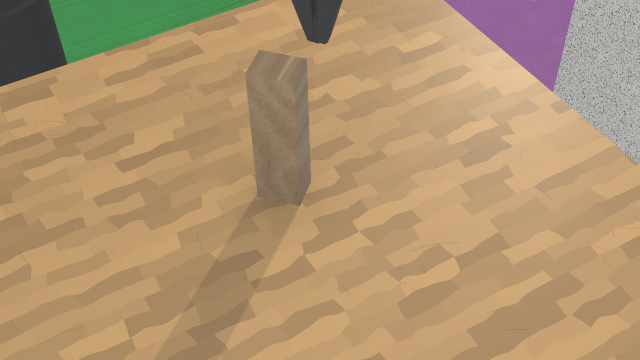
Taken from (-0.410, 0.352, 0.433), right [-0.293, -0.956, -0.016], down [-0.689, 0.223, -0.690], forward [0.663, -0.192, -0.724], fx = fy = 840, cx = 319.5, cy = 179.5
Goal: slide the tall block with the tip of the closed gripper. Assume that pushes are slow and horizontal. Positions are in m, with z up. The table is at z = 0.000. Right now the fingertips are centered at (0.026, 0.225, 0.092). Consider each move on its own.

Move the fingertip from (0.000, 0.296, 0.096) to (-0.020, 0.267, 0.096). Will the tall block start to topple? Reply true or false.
true

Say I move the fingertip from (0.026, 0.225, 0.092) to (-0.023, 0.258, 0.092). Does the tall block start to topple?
Yes.

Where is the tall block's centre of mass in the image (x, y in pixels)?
(280, 131)

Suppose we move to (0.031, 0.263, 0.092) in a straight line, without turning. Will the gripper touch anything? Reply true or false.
false
